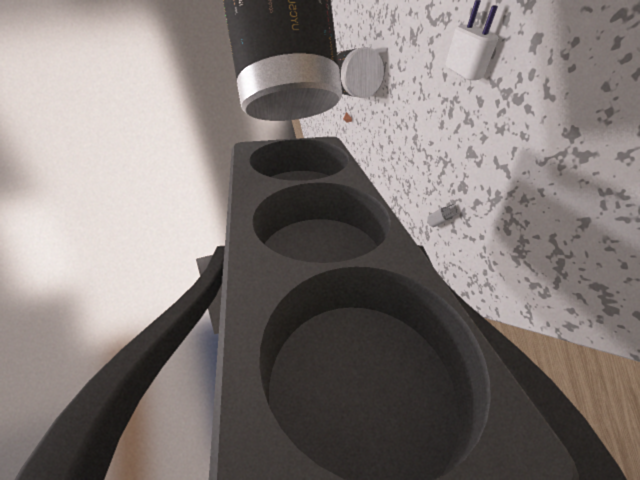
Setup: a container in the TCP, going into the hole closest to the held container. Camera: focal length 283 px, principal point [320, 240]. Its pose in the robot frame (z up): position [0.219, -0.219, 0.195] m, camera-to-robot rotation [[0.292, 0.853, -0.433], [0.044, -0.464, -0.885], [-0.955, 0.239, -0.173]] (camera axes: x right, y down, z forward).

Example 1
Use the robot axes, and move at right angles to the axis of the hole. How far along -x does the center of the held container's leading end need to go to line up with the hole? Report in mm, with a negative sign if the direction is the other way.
1.8
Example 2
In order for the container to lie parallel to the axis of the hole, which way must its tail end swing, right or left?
right
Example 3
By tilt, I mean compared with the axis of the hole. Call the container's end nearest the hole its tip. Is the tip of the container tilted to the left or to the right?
The tip is tilted to the right.
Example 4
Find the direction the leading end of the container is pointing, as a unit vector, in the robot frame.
[0.81, -0.58, 0.08]
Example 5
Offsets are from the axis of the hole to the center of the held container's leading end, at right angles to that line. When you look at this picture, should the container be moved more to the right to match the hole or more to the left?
right
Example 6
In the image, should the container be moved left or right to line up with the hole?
Right
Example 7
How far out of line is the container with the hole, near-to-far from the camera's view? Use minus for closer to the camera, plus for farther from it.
-2.7 mm
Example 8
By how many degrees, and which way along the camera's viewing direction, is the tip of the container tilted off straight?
31.5° toward the camera
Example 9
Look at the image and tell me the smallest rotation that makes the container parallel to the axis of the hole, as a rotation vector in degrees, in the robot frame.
[1, -2, -32]
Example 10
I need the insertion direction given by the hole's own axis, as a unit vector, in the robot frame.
[0.38, -0.92, 0.09]
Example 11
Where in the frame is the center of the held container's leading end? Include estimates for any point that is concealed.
[292, 106]
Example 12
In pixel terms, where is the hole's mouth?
[299, 157]
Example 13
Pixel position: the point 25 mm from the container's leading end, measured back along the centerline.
[286, 61]
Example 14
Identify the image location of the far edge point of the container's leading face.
[296, 119]
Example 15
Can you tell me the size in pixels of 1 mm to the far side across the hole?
0.6
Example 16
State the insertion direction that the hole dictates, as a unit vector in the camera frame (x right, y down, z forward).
[-0.01, 0.77, 0.64]
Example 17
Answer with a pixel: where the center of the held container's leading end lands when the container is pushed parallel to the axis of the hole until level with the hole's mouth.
[295, 159]
